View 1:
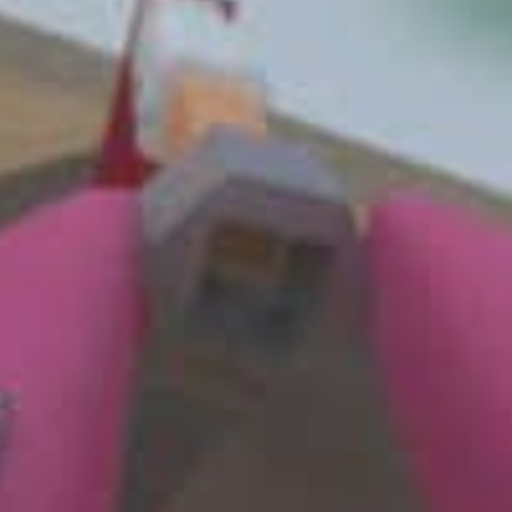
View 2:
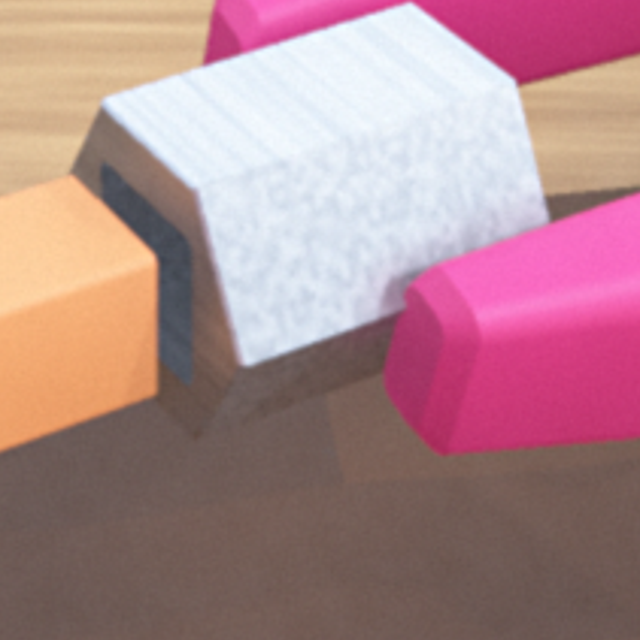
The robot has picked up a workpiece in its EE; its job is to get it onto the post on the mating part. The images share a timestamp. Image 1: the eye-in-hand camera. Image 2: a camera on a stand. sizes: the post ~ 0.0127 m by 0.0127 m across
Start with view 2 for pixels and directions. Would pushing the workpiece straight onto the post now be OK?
Yes. It's lined up and straight, so push it straight on.
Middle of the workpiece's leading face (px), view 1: [238, 223]
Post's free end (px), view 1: [236, 218]
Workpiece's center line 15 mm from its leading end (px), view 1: [249, 258]
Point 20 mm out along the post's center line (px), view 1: [250, 263]
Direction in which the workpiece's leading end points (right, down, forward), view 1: [0.01, -0.24, 0.97]
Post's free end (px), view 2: [112, 285]
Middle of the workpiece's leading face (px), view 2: [146, 273]
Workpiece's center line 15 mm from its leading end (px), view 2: [318, 214]
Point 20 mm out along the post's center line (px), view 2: [342, 206]
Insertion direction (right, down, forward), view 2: [-0.87, 0.29, -0.39]
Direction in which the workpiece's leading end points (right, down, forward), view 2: [-0.87, 0.29, -0.39]
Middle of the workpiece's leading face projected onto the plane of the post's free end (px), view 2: [112, 285]
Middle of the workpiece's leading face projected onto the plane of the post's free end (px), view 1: [236, 217]
